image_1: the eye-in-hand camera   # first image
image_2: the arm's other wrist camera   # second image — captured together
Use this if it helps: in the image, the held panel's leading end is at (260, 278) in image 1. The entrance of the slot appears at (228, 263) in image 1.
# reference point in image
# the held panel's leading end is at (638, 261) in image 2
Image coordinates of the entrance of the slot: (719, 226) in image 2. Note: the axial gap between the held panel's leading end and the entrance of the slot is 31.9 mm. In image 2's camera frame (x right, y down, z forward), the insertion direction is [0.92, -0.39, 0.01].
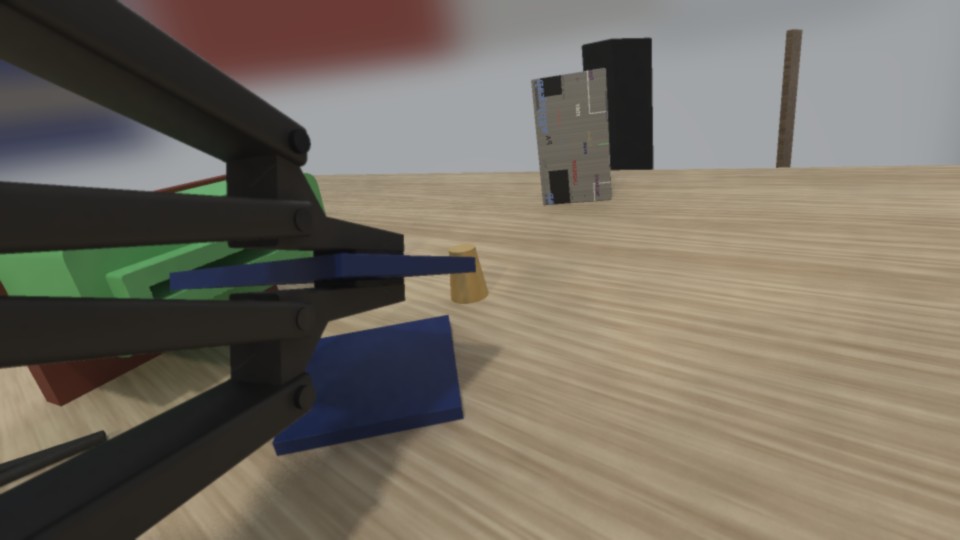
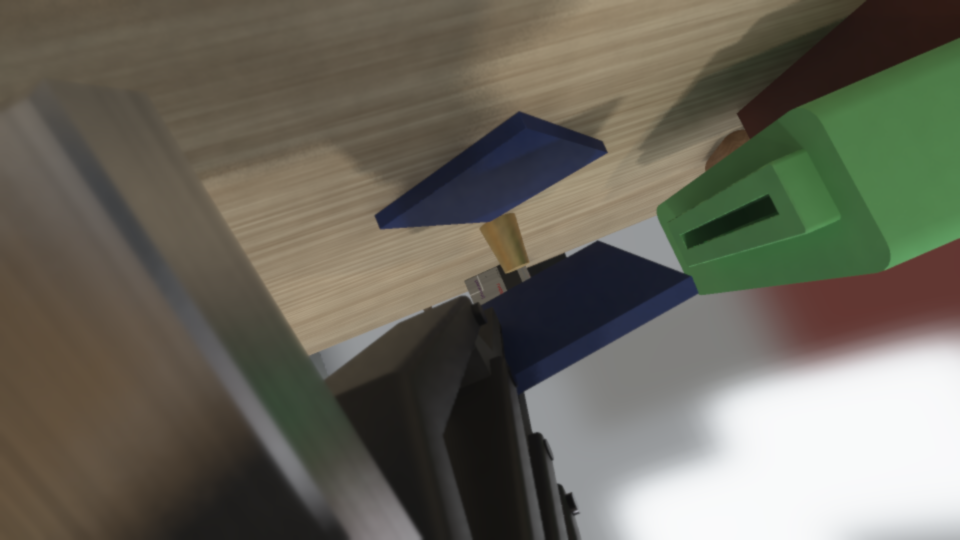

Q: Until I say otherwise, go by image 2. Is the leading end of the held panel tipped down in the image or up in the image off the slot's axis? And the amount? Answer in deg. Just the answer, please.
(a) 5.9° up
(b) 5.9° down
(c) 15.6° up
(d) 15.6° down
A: a

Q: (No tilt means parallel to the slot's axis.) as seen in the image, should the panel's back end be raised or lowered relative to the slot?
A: it should be raised.

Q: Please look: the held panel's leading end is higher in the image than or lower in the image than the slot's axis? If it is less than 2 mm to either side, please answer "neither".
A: neither

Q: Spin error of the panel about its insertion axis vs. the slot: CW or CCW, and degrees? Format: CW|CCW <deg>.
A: CW 21.1

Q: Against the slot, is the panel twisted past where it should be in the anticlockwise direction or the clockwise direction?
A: clockwise

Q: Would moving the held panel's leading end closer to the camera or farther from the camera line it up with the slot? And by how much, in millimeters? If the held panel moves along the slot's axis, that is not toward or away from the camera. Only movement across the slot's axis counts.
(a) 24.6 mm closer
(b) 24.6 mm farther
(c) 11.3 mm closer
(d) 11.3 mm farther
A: d

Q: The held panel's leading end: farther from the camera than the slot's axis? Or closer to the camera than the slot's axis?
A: closer
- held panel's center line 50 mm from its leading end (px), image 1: (374, 268)
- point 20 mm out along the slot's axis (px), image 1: (264, 265)
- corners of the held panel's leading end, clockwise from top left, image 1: (168, 272), (326, 270), (327, 282), (169, 290)
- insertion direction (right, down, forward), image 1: [-0.89, -0.03, 0.45]
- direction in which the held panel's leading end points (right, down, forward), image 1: [-0.87, 0.06, 0.49]
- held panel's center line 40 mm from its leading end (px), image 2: (520, 327)
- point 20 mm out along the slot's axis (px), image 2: (662, 251)
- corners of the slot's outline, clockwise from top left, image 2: (680, 235), (767, 193), (778, 214), (687, 249)
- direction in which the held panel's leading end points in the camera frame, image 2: [0.87, -0.49, 0.02]
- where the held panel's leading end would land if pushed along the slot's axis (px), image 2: (737, 218)
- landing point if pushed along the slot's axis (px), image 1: (201, 275)

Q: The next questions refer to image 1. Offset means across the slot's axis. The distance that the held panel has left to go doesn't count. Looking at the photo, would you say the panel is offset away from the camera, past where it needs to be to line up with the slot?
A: No

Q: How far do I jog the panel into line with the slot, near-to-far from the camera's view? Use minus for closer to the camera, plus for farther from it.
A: +10.3 mm
